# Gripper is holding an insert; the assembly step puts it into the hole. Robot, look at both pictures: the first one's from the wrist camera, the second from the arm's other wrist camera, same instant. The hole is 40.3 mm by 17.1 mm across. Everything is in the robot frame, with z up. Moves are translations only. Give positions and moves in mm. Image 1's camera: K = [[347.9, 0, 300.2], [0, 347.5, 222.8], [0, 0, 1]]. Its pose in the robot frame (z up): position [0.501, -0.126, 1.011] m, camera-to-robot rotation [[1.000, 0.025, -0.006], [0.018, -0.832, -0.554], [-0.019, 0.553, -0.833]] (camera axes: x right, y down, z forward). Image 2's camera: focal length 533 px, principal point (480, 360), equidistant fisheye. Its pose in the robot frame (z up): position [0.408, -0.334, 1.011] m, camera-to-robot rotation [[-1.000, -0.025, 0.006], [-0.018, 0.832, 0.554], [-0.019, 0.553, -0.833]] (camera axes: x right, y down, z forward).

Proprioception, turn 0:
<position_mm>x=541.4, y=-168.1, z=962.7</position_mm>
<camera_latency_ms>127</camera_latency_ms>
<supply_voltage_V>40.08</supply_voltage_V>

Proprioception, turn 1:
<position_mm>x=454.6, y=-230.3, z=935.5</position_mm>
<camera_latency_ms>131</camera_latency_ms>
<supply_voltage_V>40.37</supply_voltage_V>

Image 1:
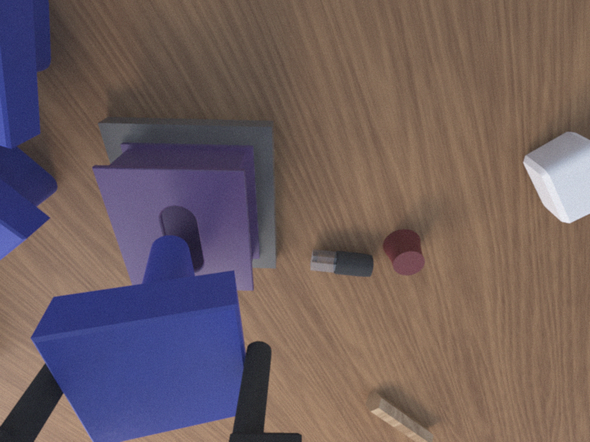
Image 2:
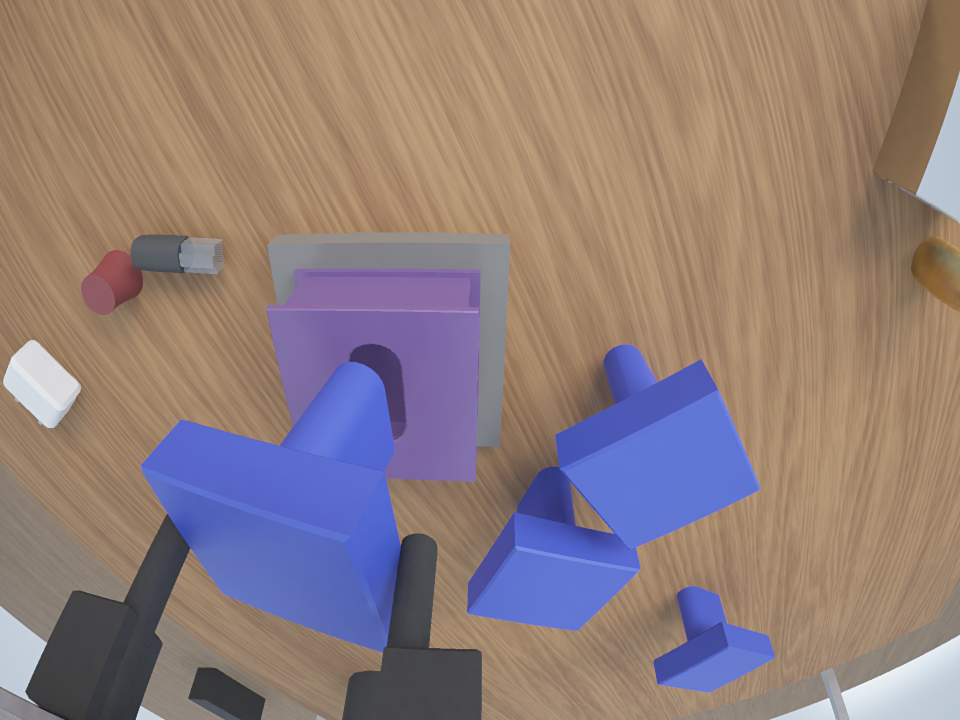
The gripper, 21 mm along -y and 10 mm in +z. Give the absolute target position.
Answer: x=454.6, y=-251.3, z=945.5
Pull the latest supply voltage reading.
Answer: 40.37 V
